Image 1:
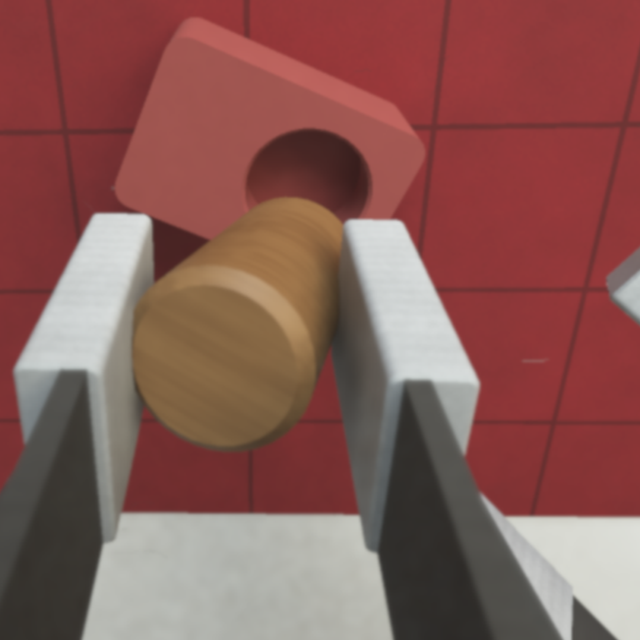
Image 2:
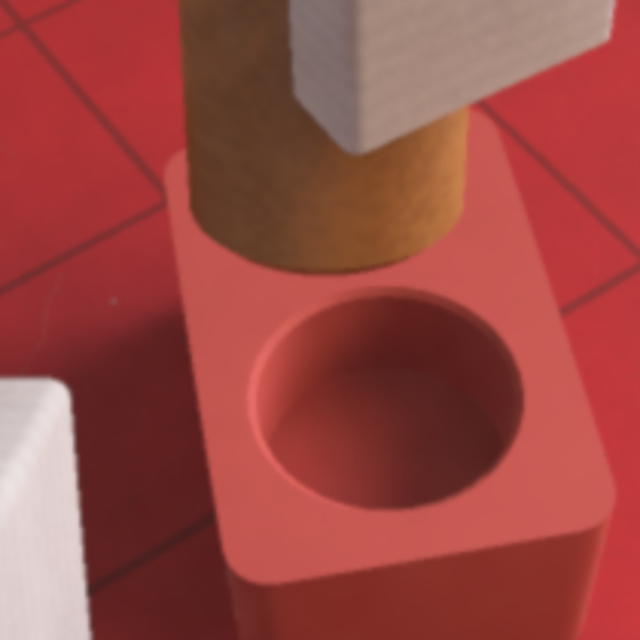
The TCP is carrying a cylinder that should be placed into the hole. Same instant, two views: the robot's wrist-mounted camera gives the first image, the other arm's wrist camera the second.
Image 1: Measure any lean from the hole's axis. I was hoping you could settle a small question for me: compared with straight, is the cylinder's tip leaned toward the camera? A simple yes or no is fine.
No

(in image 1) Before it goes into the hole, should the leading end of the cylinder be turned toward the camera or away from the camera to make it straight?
toward

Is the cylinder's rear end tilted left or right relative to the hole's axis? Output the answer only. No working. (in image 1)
left

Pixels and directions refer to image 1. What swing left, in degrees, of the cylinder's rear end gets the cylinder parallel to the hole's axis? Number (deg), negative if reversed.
-12

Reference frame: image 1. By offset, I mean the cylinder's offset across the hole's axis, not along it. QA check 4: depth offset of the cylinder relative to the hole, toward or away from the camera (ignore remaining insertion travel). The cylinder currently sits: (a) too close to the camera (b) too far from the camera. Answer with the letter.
b

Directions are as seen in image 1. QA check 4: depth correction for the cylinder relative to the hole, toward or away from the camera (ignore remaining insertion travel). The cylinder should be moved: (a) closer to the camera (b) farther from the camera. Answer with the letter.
a
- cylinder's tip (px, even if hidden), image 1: x=291, y=260
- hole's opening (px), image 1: x=306, y=192
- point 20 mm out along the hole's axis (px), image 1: x=313, y=226
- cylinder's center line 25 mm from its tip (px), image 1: x=263, y=298
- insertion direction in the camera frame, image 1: [0.03, -0.45, 0.89]
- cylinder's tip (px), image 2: x=326, y=213
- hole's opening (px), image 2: x=385, y=394
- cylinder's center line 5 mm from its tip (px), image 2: x=326, y=168
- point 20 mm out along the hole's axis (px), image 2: x=386, y=281
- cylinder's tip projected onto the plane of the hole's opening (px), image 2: x=333, y=380
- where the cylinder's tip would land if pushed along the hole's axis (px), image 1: x=285, y=207

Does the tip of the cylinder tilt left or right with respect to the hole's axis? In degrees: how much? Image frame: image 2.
left, 1°
